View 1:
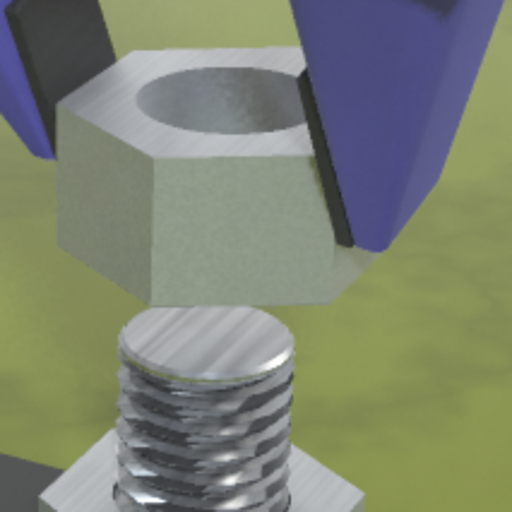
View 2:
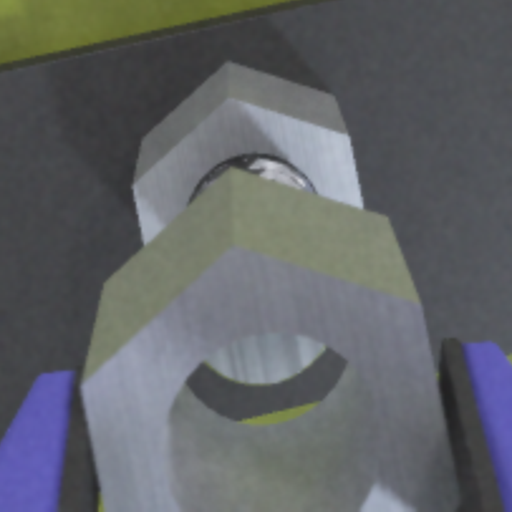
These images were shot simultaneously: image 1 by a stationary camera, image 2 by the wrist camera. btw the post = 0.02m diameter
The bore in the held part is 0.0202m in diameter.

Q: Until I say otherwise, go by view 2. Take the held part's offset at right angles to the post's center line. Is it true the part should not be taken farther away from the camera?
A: No
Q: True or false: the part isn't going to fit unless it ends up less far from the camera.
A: False
